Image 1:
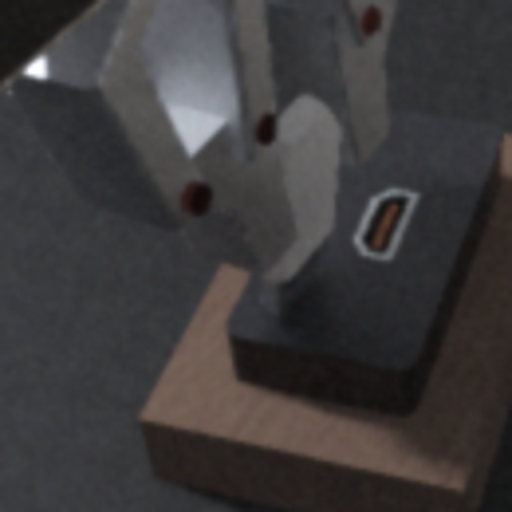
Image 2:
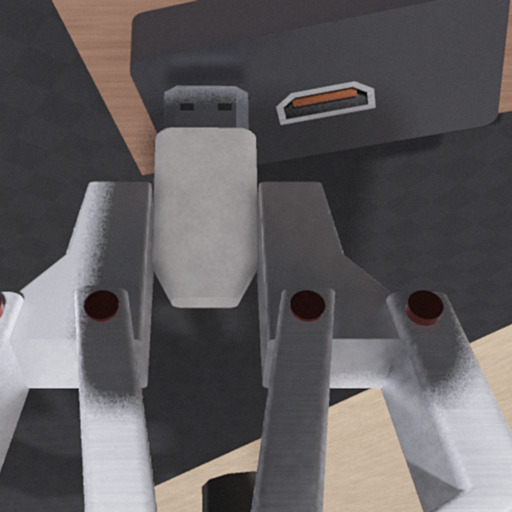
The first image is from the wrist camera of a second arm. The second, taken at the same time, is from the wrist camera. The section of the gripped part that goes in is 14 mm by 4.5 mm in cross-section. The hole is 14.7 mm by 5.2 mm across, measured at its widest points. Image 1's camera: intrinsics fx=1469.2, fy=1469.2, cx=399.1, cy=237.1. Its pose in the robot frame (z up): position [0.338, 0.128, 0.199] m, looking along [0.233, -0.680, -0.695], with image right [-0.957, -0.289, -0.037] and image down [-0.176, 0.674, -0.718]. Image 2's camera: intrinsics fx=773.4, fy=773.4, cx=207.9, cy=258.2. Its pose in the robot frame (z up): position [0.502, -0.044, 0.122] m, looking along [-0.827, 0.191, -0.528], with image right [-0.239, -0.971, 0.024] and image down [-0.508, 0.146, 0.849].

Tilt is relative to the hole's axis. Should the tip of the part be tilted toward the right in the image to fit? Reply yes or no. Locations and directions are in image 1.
yes

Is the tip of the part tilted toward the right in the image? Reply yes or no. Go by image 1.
no

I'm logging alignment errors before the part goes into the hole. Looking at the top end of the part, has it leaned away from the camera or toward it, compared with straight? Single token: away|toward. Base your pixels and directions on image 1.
toward

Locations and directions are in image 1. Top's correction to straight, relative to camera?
7° away from the camera.

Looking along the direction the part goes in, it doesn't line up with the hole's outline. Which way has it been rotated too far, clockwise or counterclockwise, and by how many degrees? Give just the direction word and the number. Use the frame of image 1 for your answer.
clockwise 14

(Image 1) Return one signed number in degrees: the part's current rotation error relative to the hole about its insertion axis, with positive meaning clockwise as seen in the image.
14

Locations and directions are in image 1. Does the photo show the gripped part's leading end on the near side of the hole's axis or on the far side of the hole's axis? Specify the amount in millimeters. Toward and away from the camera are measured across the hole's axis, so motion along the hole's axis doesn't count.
14 mm to the near side

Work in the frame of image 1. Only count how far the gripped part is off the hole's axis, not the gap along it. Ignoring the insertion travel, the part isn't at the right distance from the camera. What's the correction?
Move it farther from the camera.

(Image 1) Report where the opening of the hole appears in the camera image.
(384, 222)

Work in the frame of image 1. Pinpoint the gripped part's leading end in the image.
(290, 280)

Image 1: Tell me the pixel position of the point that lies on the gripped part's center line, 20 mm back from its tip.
(293, 199)

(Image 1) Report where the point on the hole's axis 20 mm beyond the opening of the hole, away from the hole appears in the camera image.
(378, 132)

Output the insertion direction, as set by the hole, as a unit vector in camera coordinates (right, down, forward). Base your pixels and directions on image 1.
[0.04, 0.72, 0.70]

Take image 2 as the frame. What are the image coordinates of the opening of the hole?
(325, 102)

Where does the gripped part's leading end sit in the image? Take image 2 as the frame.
(206, 93)

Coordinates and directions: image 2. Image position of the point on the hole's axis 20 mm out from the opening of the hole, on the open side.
(337, 193)

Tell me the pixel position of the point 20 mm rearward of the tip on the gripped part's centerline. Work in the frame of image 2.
(205, 199)

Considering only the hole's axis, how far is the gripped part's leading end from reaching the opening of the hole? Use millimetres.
2 mm

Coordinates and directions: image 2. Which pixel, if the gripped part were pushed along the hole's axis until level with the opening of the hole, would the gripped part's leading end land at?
(205, 83)

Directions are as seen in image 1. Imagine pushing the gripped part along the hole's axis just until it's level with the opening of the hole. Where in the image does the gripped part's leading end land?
(291, 290)

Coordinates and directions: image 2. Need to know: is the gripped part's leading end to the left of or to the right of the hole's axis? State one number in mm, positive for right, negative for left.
-20
